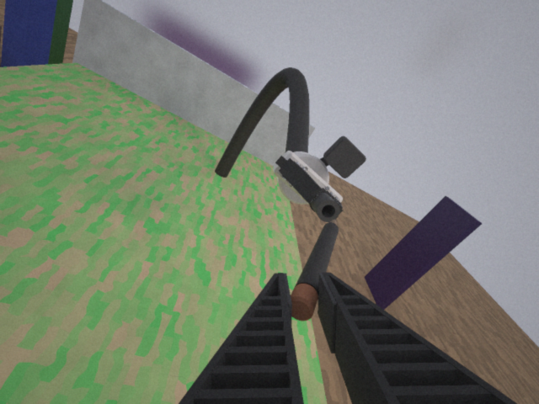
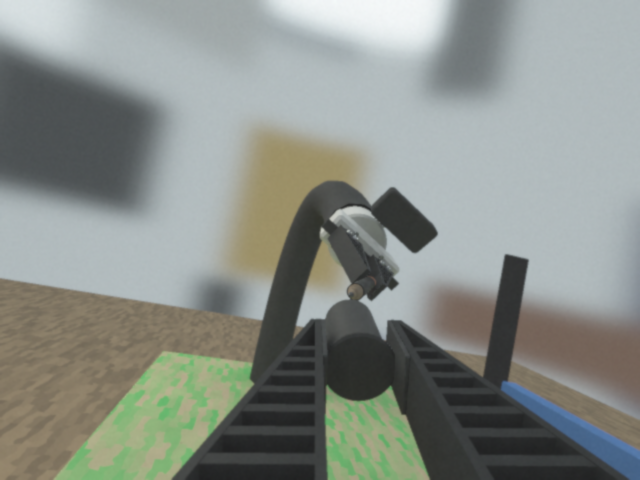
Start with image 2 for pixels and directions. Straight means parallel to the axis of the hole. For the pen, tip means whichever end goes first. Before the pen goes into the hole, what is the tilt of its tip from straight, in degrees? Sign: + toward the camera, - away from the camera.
+18°
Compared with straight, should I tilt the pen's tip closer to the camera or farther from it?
Farther from the camera.
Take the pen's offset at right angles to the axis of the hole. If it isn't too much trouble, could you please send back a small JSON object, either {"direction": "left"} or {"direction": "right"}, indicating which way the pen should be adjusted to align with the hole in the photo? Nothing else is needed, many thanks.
{"direction": "left"}
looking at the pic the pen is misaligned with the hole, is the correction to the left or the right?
to the left
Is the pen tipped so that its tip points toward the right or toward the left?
Its tip points toward the left.
